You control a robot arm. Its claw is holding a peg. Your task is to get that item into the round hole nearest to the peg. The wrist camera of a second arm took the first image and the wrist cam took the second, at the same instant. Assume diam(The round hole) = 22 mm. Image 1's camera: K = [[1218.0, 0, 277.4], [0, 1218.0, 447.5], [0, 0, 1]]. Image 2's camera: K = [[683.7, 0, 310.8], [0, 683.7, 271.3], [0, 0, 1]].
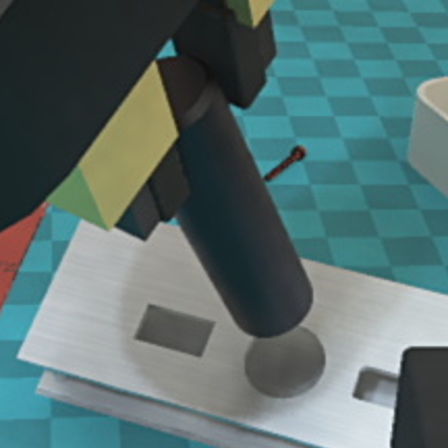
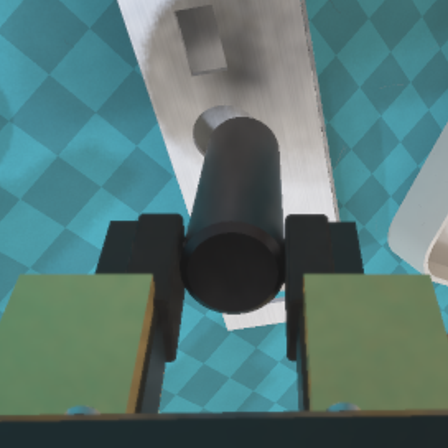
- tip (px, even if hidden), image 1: (274,305)
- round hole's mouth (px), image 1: (284,360)
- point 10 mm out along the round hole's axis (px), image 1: (280,344)
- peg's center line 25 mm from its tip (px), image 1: (243,247)
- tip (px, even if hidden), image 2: (243,150)
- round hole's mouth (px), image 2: (226,136)
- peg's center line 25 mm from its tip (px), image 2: (241,180)
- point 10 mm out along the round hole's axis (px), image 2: (225,151)
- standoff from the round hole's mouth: 17.0 mm
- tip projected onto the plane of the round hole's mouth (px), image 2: (244,123)
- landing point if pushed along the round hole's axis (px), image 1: (281,335)
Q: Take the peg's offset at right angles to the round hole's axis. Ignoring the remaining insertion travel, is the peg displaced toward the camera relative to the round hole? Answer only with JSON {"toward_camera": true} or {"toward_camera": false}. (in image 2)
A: {"toward_camera": true}
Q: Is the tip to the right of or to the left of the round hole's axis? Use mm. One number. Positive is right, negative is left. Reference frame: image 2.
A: 5.6
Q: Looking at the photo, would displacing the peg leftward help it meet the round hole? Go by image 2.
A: Yes
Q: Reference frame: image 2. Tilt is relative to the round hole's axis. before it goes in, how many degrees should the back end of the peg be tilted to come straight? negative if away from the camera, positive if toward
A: -12°
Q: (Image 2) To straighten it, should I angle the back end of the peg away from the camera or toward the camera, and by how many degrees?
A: Away from the camera, 12 degrees
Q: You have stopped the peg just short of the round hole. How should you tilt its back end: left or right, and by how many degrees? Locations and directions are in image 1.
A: Right, 9°
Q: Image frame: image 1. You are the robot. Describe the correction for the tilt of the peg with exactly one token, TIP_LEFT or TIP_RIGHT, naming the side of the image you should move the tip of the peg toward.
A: TIP_LEFT
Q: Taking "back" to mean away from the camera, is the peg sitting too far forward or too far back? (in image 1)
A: too far back
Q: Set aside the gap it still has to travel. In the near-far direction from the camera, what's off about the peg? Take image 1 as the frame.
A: It's too far from the camera.
